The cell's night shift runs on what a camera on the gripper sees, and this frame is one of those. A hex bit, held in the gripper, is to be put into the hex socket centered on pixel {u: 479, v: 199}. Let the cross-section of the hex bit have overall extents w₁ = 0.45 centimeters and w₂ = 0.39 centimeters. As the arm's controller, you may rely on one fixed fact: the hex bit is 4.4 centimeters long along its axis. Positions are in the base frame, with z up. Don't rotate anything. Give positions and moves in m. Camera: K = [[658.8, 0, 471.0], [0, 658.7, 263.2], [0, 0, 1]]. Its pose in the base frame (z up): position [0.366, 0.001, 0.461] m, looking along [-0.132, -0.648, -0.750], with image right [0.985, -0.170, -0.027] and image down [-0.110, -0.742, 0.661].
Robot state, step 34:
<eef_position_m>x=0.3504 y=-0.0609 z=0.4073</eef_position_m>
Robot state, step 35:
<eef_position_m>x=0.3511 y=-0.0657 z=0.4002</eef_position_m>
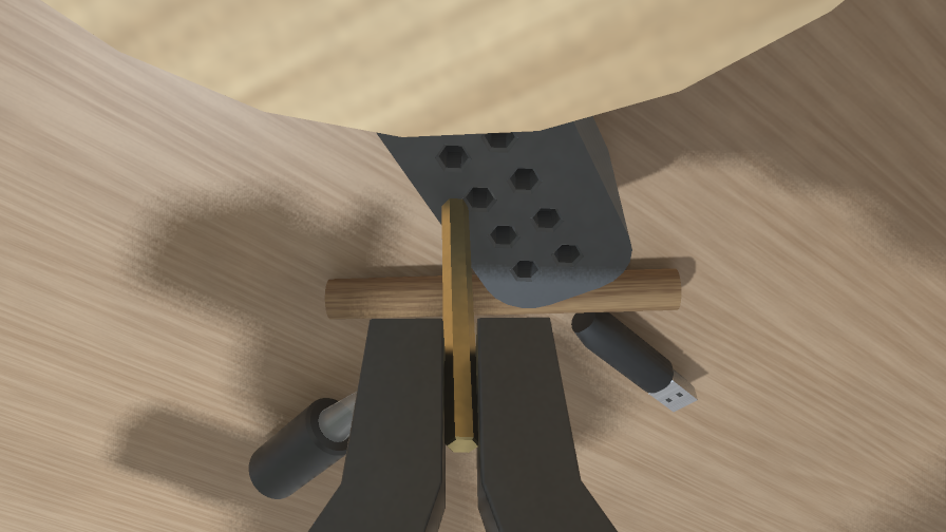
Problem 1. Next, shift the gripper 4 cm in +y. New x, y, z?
x=0.3511 y=-0.0257 z=0.4002

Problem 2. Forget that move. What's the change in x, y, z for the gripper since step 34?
x=0.0007 y=-0.0048 z=-0.0071
